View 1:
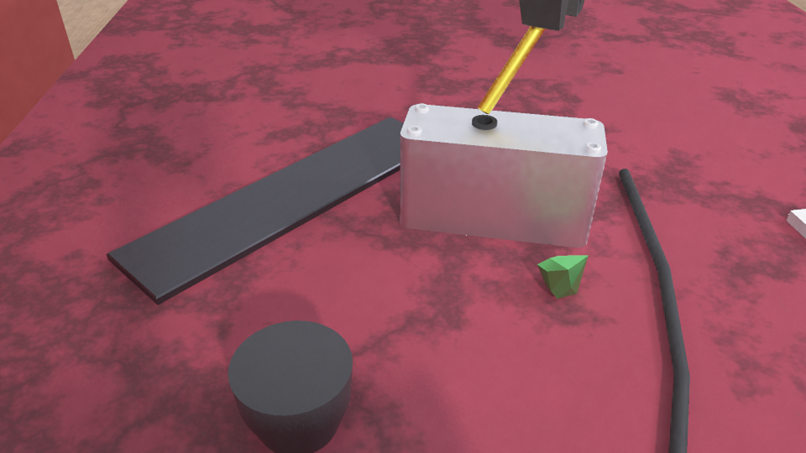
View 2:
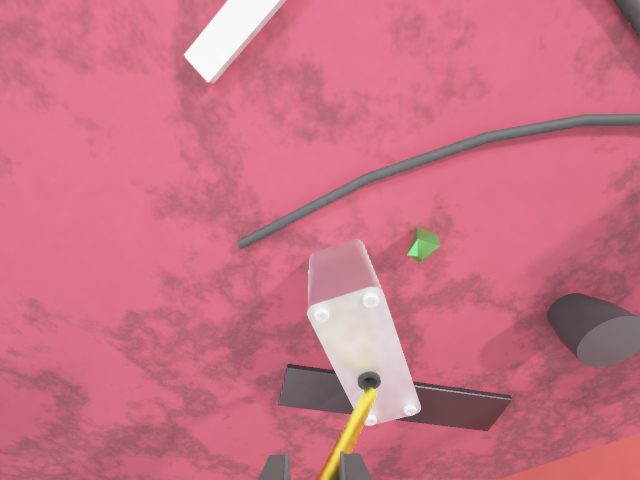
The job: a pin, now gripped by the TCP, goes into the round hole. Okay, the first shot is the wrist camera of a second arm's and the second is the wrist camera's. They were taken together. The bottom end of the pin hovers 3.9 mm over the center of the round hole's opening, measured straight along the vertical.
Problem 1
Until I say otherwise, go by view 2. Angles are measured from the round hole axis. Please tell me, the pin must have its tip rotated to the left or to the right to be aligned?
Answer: To the left.

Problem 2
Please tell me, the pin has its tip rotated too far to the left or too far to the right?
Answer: Too far to the right.

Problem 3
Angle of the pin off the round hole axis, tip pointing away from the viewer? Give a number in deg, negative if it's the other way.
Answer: 27

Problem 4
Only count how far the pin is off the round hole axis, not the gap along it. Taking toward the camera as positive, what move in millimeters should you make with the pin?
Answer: 1 mm

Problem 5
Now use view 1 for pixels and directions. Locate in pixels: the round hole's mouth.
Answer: (484, 120)

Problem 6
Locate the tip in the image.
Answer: (482, 111)

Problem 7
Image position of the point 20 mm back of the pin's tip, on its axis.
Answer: (510, 68)

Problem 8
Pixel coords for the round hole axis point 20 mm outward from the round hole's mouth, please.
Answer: (488, 75)

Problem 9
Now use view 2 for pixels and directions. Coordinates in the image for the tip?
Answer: (370, 392)

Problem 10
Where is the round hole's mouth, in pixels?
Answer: (369, 382)

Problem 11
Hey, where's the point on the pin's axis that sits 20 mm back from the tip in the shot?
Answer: (355, 422)

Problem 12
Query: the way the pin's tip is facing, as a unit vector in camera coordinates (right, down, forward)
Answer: [0.45, -0.05, 0.89]

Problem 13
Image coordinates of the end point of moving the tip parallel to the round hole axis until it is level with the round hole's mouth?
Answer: (369, 384)

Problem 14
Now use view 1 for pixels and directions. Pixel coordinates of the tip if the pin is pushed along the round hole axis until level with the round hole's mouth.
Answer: (482, 119)

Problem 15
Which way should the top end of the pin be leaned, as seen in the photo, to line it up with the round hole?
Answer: Left
